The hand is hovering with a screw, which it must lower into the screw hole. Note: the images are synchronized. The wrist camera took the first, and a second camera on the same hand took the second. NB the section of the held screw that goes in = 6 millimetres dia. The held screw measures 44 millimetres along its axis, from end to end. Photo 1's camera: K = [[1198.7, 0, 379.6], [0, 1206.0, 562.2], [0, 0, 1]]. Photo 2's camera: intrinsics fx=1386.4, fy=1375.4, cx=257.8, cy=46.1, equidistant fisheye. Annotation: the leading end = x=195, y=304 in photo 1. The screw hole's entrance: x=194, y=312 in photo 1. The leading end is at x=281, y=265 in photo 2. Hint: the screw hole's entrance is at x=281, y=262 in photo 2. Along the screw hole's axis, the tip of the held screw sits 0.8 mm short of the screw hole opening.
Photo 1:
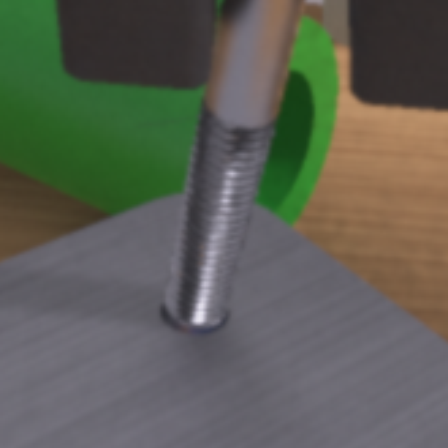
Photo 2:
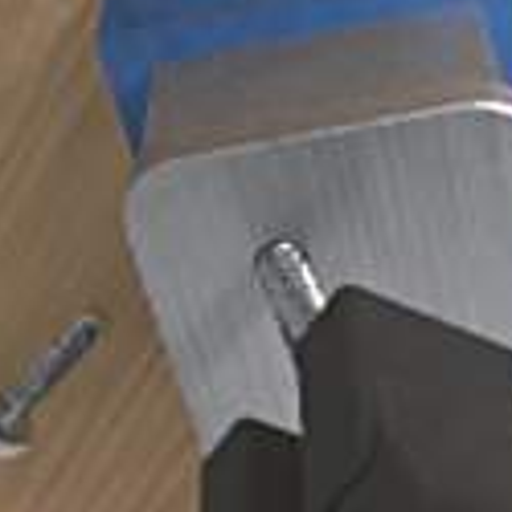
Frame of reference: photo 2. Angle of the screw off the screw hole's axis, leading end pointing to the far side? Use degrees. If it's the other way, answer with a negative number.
4

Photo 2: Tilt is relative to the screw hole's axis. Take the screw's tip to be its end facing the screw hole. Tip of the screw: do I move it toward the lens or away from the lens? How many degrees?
Toward the lens, 4°

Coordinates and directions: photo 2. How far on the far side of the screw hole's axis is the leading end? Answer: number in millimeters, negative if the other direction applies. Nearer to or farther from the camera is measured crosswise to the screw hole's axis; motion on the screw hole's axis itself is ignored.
-0.1

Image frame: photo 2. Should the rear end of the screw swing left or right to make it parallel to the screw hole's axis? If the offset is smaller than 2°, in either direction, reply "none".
Left

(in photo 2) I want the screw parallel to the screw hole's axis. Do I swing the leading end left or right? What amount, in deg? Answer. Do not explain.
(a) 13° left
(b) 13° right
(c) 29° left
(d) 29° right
b
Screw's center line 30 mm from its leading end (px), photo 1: x=257, y=24
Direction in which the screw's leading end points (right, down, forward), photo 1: [-0.28, 0.50, 0.82]
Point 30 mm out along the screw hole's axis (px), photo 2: x=283, y=441
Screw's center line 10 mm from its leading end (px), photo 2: x=301, y=313
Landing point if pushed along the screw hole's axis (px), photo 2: x=281, y=261
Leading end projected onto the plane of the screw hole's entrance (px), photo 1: x=195, y=311

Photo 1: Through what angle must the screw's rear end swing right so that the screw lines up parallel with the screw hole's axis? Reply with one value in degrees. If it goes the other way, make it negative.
-9
